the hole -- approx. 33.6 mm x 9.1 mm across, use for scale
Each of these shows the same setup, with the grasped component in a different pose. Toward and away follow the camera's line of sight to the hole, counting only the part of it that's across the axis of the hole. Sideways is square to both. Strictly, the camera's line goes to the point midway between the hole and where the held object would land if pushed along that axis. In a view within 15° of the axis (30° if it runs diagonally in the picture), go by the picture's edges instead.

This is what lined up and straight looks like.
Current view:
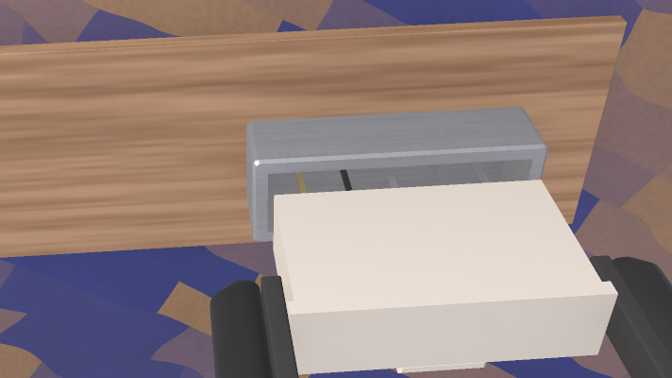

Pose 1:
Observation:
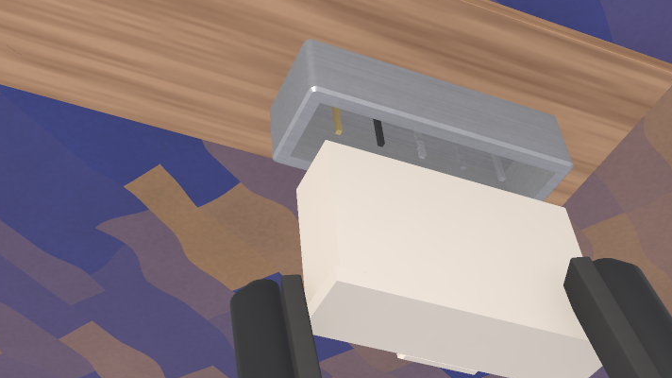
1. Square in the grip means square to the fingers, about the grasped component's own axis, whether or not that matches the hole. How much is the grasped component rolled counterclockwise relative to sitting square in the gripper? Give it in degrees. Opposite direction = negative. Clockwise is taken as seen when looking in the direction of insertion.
-21

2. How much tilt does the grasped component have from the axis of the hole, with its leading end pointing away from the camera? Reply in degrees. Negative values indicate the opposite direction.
0

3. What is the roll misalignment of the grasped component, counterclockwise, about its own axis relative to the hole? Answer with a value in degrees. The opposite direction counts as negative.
0
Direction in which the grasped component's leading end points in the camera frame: [-0.01, -0.75, 0.66]

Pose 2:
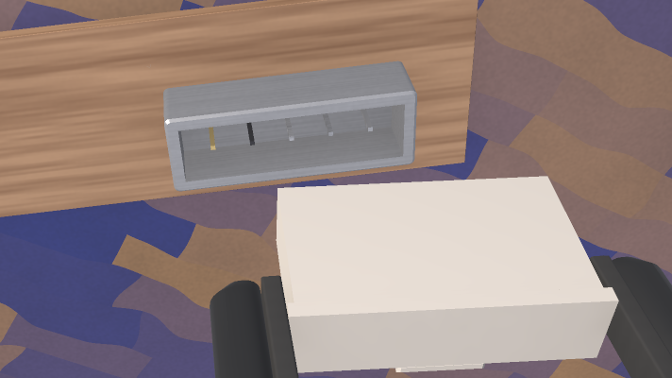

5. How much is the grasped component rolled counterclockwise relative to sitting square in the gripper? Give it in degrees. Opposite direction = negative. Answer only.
0

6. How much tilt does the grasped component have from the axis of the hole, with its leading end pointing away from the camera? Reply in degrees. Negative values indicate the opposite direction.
-3

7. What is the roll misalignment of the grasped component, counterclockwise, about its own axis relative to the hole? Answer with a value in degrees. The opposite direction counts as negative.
-4
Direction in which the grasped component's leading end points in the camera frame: [-0.05, -0.68, 0.73]

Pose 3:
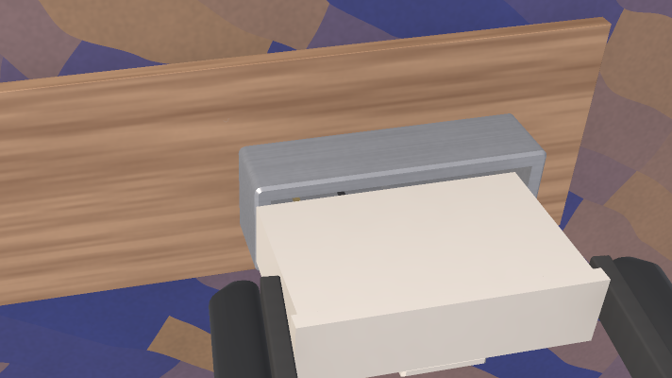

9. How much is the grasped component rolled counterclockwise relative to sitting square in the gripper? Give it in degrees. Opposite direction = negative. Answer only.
0

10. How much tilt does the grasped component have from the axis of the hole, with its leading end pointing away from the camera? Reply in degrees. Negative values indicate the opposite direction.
0

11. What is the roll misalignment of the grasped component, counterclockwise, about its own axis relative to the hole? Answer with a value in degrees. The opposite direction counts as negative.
0
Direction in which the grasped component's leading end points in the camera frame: [-0.20, -0.61, 0.76]
